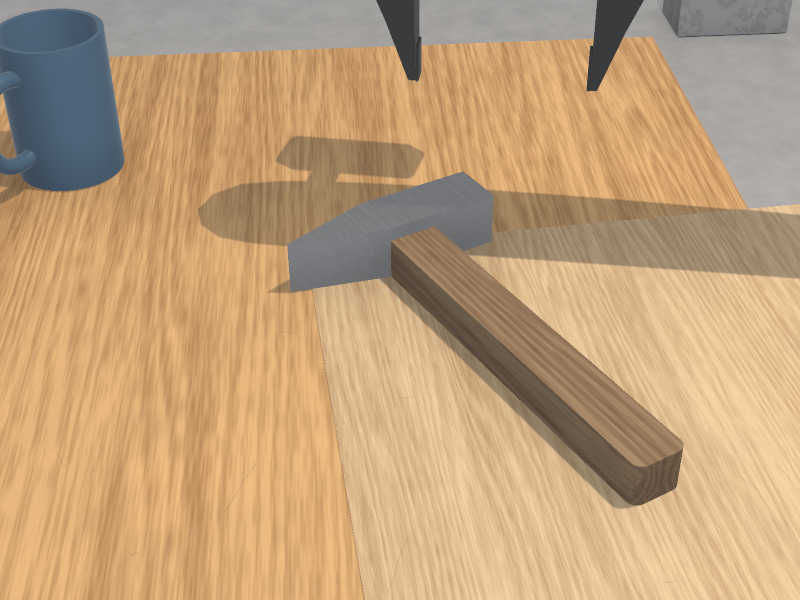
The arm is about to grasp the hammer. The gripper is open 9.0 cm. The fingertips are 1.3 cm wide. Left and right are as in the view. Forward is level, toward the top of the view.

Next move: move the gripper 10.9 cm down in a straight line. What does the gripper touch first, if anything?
The hammer
